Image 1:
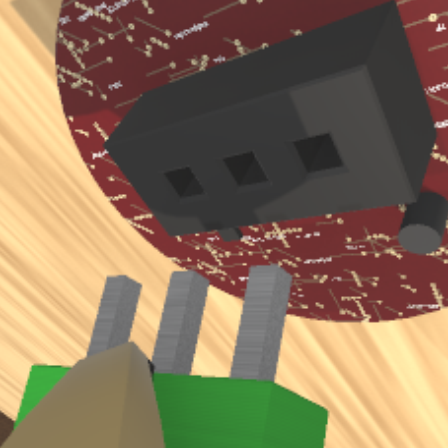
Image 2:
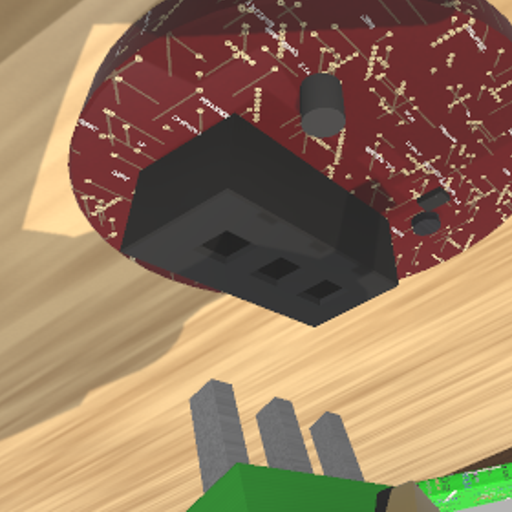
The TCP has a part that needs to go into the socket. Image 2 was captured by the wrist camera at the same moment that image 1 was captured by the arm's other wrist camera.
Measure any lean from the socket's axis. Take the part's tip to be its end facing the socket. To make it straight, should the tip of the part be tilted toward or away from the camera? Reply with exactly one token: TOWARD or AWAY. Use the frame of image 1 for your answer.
AWAY
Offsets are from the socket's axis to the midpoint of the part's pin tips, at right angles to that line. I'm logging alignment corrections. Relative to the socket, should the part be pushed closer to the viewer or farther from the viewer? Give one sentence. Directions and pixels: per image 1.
It should be pushed farther from the viewer.
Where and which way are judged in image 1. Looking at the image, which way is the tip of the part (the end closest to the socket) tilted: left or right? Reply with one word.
left
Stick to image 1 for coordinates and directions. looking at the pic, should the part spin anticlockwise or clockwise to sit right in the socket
anticlockwise
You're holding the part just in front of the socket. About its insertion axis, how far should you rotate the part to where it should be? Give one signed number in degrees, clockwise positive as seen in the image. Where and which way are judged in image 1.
-2°
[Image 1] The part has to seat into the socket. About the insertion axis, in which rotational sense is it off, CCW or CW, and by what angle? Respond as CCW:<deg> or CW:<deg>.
CW:2
